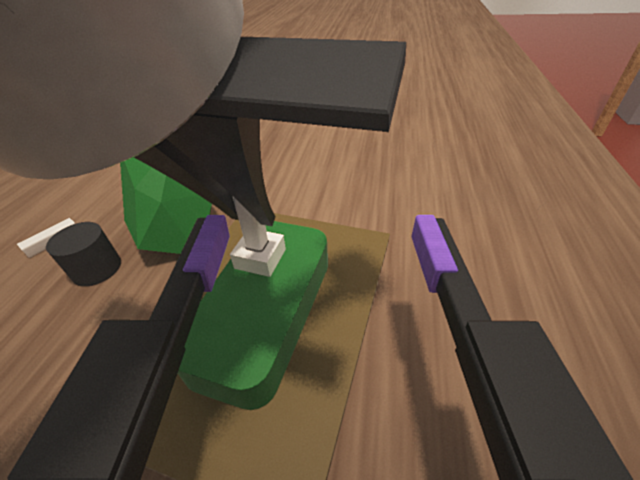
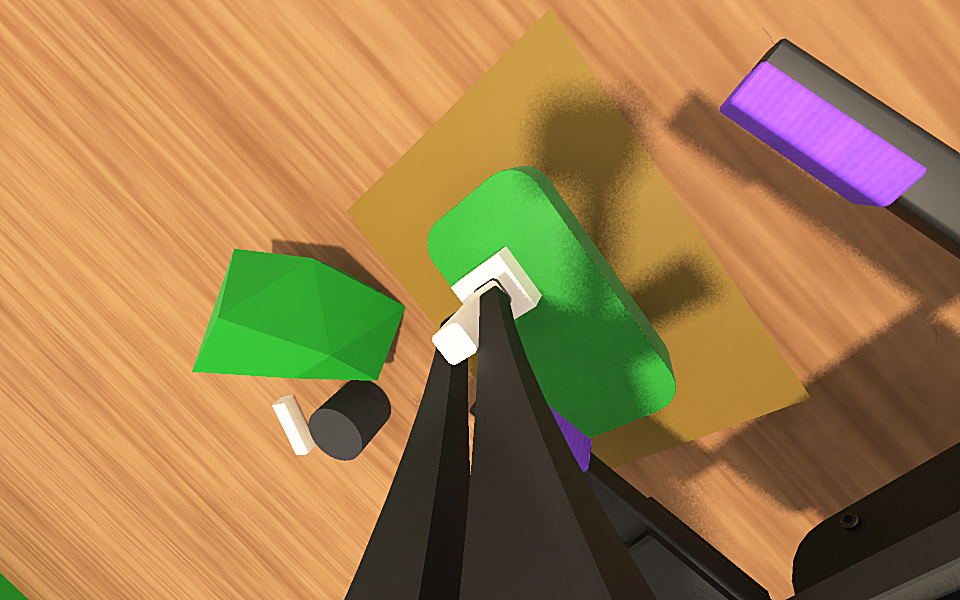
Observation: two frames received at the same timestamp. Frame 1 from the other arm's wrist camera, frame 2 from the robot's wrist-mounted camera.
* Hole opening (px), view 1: (257,244)
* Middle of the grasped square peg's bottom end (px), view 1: (257,242)
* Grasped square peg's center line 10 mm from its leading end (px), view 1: (253,227)
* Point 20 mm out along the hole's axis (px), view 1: (249,214)
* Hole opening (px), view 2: (492,296)
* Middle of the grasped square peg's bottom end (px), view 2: (491,297)
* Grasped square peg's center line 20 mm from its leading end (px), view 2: (471,322)
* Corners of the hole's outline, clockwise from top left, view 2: (471,292), (495,275), (514,301), (489,316)
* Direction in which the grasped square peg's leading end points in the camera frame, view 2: [0.30, -0.35, 0.89]
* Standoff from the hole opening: 1.5 mm
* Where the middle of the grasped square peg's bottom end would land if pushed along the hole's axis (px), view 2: (492,296)
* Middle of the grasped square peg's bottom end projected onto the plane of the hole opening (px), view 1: (257,244)
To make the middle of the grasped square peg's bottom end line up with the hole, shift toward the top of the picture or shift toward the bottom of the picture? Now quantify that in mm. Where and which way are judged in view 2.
0.2 mm down
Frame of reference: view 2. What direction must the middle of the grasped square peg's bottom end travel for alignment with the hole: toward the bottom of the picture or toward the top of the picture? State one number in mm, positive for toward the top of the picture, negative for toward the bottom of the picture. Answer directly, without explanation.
-0.2
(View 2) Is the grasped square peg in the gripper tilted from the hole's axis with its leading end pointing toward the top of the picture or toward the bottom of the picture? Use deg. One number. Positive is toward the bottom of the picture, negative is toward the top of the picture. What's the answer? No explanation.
0
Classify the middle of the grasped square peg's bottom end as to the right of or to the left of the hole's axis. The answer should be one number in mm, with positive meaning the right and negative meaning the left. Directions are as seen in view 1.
0.2
